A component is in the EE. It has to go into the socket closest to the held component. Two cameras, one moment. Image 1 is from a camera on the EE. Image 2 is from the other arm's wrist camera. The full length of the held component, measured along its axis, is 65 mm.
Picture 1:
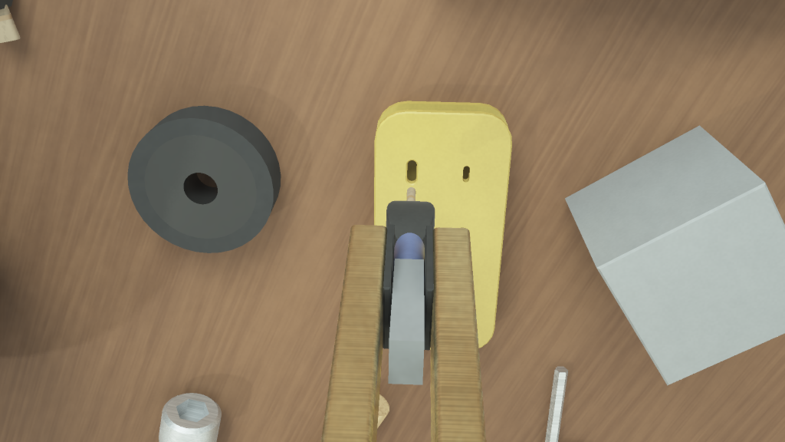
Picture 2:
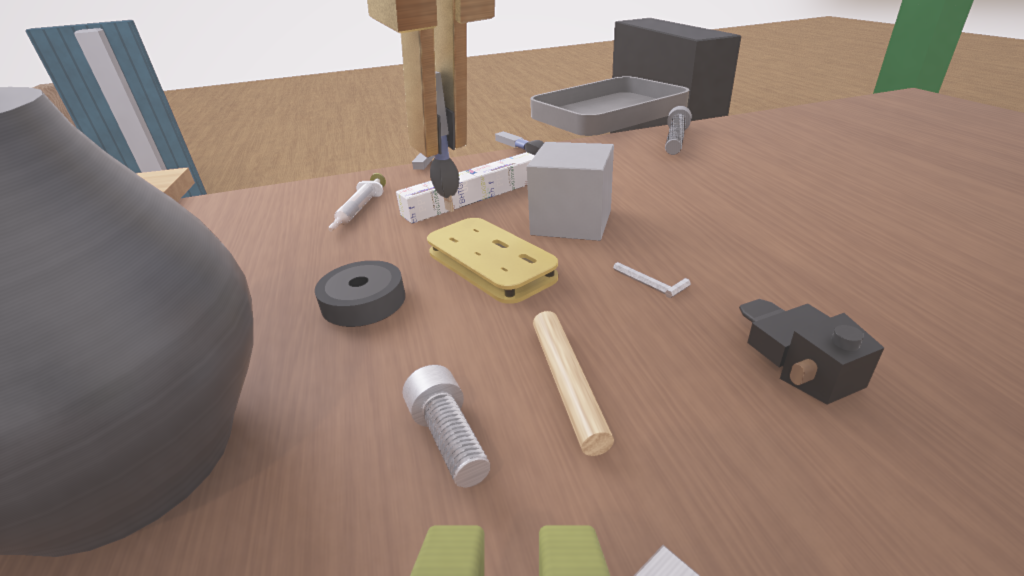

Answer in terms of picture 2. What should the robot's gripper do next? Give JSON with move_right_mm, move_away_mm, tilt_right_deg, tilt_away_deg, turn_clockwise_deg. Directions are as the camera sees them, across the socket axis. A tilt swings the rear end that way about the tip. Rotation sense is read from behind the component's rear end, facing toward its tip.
{"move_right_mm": 0.0, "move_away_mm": 0.0, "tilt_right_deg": 0, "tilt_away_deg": 0, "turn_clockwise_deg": 0}
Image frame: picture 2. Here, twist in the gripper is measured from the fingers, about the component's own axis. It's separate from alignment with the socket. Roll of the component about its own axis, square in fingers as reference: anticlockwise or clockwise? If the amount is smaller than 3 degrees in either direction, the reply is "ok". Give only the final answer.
ok
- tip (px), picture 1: (411, 198)
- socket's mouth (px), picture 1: (411, 172)
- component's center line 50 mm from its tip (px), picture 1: (407, 311)
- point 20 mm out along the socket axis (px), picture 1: (410, 203)
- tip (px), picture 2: (449, 209)
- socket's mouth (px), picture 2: (453, 239)
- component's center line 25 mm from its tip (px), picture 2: (442, 161)
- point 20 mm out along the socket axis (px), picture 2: (448, 204)
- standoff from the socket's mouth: 0.017 m
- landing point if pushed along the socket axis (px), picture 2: (453, 239)
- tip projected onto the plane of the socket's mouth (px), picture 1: (411, 172)
